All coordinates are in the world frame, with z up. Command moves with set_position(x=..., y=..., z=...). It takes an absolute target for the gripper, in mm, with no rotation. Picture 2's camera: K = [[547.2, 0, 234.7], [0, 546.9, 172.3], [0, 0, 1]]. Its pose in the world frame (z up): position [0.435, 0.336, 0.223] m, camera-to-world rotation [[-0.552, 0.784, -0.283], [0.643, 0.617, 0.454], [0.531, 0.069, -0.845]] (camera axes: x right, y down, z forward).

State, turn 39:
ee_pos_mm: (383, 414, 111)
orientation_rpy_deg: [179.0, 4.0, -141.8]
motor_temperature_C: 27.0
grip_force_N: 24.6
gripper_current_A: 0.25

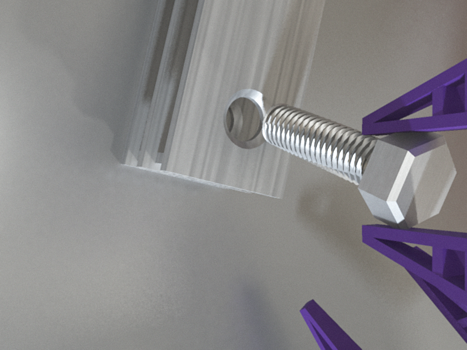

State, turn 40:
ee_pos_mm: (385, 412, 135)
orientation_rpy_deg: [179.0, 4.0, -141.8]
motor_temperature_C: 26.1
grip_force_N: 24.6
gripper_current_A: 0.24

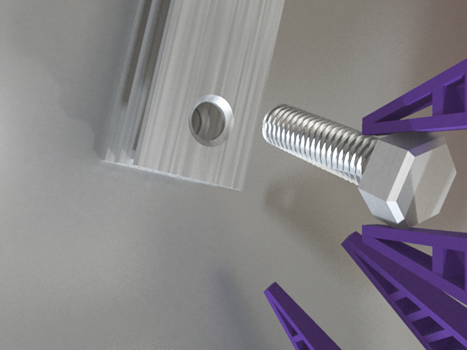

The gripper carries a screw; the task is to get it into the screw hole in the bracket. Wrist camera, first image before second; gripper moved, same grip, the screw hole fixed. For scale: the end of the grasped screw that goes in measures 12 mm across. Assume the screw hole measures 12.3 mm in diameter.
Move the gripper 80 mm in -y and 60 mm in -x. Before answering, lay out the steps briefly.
Now at (385, 412, 135)
Move by (-60, -80, 0)
x: 385 - 60 = 325
y: 412 - 80 = 332
z: 135 + 0 = 135
So: set_position(x=325, y=332, z=135)

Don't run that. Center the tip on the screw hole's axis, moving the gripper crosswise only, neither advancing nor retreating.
set_position(x=388, y=407, z=135)

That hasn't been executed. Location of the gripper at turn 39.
(383, 414, 111)

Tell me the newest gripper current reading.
0.24 A
